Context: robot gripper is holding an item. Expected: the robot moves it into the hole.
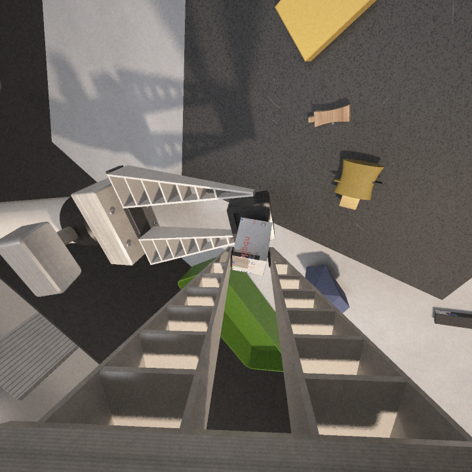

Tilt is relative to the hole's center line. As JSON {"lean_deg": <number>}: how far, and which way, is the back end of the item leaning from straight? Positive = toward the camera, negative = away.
{"lean_deg": -26}
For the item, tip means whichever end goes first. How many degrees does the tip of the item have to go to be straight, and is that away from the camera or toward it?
26°, away from the camera
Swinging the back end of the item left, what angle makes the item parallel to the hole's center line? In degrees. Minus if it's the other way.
-7
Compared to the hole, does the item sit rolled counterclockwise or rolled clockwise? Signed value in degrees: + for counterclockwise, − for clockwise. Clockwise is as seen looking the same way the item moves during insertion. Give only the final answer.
-16
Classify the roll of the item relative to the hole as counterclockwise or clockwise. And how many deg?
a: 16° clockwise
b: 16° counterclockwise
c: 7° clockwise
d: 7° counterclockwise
a
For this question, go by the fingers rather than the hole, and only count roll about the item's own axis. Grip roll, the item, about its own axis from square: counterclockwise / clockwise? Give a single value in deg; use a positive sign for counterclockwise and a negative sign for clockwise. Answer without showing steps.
-3
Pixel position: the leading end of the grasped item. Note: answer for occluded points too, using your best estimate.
(255, 228)
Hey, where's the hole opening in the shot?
(251, 224)
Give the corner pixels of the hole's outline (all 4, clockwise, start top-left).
(233, 213), (264, 208), (268, 235), (239, 239)
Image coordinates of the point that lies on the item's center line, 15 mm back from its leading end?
(252, 246)
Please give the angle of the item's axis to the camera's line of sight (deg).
56°
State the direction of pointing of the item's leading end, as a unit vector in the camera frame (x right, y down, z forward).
[0.18, -0.83, 0.53]
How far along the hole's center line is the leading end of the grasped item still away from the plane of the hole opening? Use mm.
5.7 mm
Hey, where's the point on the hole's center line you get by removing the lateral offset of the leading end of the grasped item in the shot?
(251, 228)
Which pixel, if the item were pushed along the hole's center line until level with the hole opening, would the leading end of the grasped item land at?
(255, 224)
